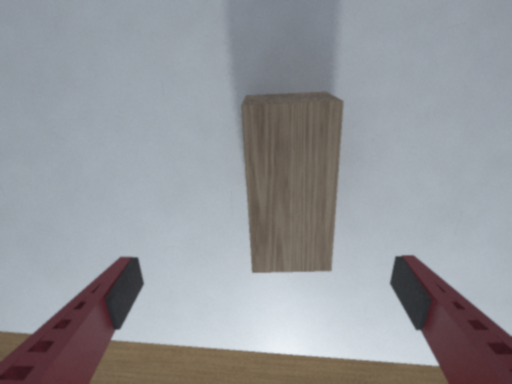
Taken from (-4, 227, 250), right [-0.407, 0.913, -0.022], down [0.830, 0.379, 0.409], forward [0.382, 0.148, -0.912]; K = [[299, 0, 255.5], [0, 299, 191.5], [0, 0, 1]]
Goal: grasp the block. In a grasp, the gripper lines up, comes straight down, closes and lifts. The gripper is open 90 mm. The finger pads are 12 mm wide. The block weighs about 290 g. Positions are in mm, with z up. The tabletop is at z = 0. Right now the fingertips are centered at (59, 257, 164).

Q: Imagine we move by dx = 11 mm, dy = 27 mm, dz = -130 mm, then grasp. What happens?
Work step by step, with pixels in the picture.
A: Open fingertips: (232, 185) and (348, 183)
Their height above the table: 34 mm
Way in: clear.
The fingers overlap it by 23 mm from their tips.
Width at the pads: 63 mm
Once gripped, the pads press on it head-on.
Weight: about 290 g
Center of mass: (288, 183), 3 mm horizontally from the middle of where it's gripped
The pads can hold that.
Answer: It's held firmly, and lifts cleanly.

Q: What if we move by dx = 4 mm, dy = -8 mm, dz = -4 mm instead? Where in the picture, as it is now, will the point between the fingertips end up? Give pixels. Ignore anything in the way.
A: (240, 262)

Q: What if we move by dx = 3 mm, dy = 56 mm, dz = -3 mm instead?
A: (389, 316)
